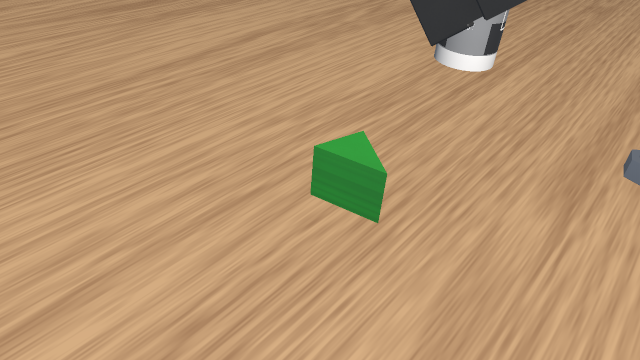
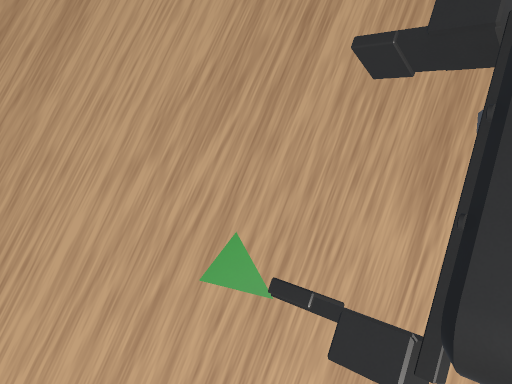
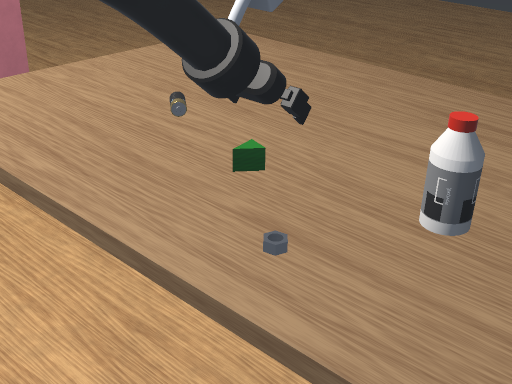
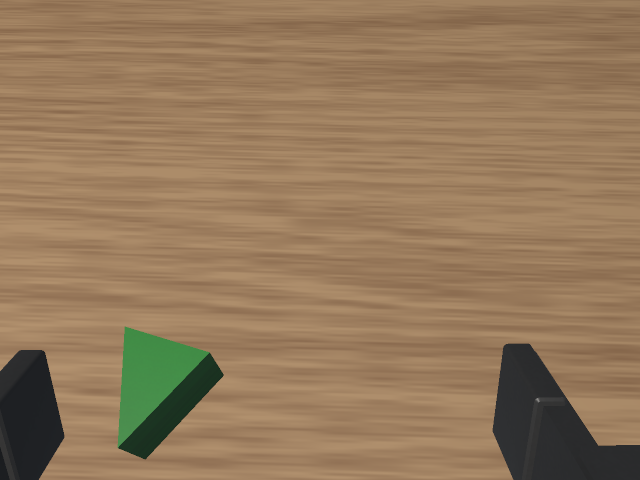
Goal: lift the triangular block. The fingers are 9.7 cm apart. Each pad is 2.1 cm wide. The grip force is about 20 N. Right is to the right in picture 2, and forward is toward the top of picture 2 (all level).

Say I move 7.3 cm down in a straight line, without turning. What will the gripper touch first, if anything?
Nothing
